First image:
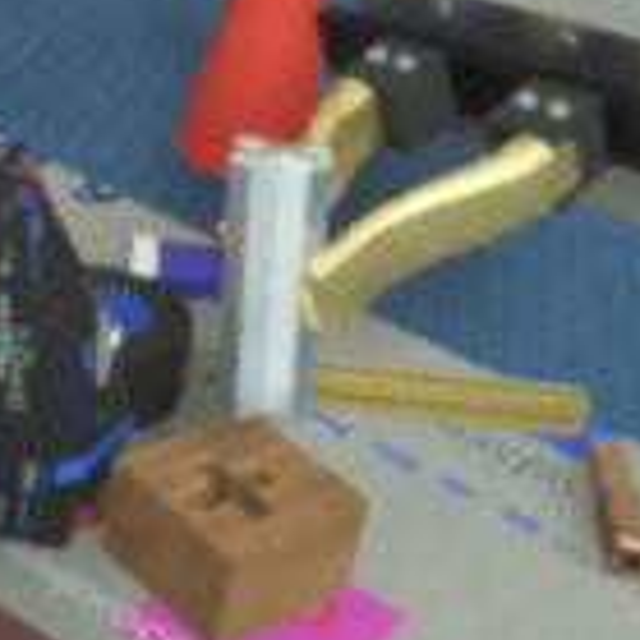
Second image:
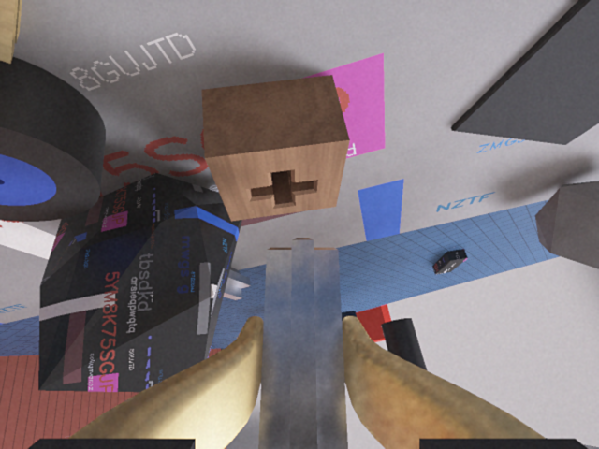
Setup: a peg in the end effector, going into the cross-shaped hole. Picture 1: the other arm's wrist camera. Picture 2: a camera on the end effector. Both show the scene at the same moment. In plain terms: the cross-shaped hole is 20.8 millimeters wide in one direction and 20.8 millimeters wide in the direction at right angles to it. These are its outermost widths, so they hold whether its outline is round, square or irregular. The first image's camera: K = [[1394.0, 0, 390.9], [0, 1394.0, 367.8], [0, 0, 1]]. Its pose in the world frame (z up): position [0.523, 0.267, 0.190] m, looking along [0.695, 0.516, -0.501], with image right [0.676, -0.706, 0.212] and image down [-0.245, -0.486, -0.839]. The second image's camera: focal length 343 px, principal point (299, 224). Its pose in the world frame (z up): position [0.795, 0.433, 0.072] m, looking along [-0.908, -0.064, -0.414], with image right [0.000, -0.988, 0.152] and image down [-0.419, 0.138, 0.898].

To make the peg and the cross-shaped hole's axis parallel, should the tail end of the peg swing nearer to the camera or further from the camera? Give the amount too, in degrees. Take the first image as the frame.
Nearer, 6°
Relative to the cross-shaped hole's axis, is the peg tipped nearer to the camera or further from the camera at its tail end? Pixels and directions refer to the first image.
Further
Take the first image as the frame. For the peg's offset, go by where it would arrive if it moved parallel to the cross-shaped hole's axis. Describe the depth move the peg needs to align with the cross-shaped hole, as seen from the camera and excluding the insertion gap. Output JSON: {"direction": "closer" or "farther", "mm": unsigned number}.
{"direction": "farther", "mm": 1.4}
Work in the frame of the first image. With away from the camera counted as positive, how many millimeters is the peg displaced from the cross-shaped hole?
-1.4 mm
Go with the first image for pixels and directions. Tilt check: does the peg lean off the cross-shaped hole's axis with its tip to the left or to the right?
Right
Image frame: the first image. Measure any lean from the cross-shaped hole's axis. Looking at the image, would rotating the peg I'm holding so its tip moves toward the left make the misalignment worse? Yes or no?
No
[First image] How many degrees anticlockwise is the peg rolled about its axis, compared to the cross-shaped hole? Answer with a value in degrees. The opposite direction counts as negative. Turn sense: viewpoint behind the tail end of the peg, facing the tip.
0
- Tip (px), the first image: (263, 406)
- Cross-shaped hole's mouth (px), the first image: (233, 484)
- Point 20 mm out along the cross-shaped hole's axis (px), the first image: (249, 405)
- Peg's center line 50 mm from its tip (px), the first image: (280, 168)
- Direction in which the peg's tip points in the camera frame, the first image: [-0.10, 0.90, 0.42]
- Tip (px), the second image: (302, 249)
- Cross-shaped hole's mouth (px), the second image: (282, 190)
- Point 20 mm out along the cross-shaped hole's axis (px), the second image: (291, 248)
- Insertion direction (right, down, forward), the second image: [-0.15, -0.90, 0.41]
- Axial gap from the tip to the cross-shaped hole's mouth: 21.2 mm
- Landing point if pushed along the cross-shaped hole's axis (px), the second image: (292, 188)
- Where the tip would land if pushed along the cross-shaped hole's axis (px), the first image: (246, 490)
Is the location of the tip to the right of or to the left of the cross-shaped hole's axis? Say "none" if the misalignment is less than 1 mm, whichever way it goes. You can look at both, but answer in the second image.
Right
